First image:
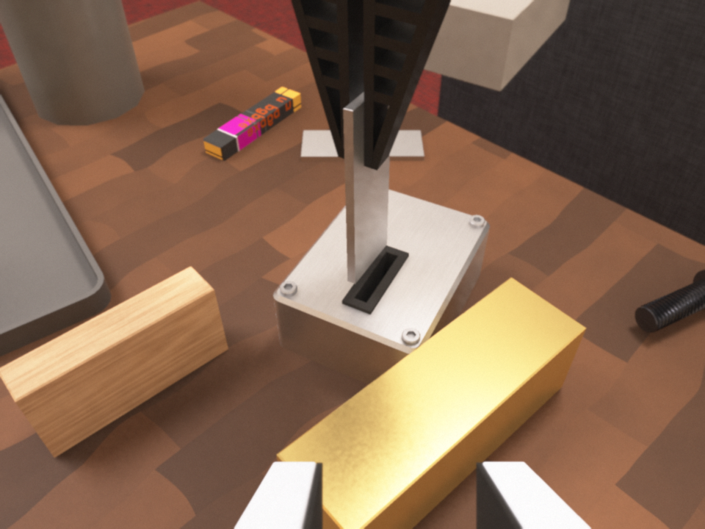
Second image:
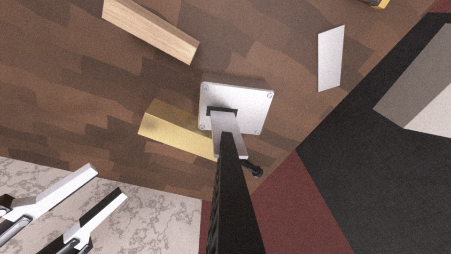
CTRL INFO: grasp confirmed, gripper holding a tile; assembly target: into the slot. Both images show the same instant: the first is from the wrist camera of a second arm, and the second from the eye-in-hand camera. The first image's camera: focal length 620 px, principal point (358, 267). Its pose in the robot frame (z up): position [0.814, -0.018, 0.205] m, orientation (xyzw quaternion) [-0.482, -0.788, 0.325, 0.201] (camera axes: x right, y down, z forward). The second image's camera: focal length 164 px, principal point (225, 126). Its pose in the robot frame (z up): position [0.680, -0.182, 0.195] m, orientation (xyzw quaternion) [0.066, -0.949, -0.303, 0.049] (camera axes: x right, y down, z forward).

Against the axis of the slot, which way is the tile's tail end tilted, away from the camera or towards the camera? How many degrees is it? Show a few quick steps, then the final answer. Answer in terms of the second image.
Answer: If it were straight, the tile would be seen about 31° from end-on
It's seen about 29° from end-on
Its tail end leans 31 - 29 = 2° towards the camera, so its tip points away from the camera
=> Towards, 2°
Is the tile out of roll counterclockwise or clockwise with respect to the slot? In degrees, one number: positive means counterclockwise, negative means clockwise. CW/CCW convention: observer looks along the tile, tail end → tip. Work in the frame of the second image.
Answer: -1
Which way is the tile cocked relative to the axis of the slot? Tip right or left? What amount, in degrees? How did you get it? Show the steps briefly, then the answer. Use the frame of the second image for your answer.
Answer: Tip at (222, 112)
30 mm back along its center line: (225, 127)
If it were straight, that would be at (223, 128)
The difference has a component of 2.1 px right
At about 1.05 px/mm, that's 2.1 / 1.05 = 2.0 mm
Its tail end leans asin(2.0 / 30) = 4° that way, so its tip points left
=> Left, 4°
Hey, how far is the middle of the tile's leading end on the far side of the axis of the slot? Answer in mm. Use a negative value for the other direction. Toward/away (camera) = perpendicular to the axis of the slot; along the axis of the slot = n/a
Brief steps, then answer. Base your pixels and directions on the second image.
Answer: The second image: tip at (222, 112), slot at (221, 112)
The first image: tip at (367, 262), slot at (376, 275)
Let g be the gap along the axis, d the offset away from the second image's camera, and s the offset to the right in the second image
s ≈ 0.3 mm
In the second image it looks -0.1 mm out along the axis: 0.51 g + 0.86 d = -0.1
In the first image it looks 5.0 mm out along the axis: 0.7 g - 0.16 d + 0.7 s = 5.0
Solving: g = 6.0 mm, d = -3.7 mm
=> -3.7
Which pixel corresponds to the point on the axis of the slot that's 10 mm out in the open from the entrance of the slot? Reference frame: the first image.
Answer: (377, 257)
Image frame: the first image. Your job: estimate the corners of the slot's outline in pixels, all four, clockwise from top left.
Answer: (386, 251), (397, 255), (366, 302), (354, 297)
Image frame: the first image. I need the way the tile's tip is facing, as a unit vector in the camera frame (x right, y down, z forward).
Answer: [0.01, 0.75, 0.66]
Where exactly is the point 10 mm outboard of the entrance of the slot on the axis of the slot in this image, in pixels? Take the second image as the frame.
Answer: (222, 117)
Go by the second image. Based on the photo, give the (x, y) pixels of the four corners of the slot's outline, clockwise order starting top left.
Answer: (209, 109), (234, 112), (233, 116), (209, 113)
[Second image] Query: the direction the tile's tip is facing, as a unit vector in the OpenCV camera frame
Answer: [-0.12, -0.55, 0.83]
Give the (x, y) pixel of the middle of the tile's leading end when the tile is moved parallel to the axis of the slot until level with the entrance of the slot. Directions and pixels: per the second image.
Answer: (222, 110)
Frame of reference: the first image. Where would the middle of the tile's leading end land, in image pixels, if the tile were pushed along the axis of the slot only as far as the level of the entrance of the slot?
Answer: (367, 273)
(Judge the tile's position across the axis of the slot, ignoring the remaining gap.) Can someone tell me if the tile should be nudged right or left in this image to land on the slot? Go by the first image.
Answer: It should be nudged right.
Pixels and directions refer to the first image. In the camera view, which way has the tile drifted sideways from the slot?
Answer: To the left
